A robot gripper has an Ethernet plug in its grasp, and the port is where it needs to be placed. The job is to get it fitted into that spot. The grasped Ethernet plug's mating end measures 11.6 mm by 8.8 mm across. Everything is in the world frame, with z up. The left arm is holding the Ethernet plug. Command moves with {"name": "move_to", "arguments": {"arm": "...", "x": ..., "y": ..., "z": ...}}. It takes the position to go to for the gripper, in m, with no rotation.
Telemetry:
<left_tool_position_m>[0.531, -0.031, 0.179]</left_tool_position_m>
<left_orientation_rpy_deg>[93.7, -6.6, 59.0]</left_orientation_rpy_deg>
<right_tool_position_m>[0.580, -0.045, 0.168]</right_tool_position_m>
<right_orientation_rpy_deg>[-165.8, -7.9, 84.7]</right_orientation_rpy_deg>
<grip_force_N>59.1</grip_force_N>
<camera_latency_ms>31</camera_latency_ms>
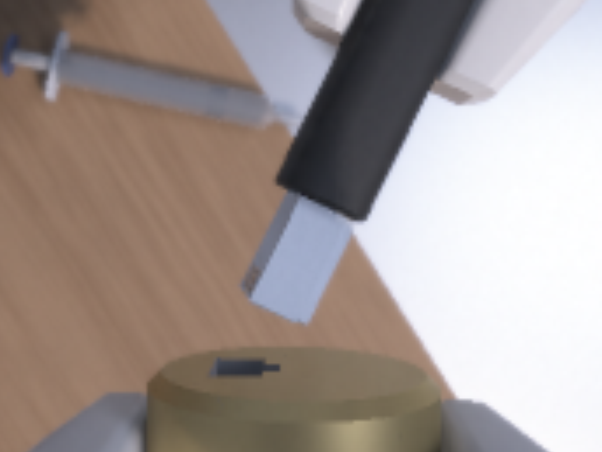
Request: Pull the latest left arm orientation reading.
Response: [93.7, -6.6, 59.0]
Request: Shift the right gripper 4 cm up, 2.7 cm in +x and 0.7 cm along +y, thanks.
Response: {"name": "move_to", "arguments": {"arm": "right", "x": 0.607, "y": -0.038, "z": 0.208}}
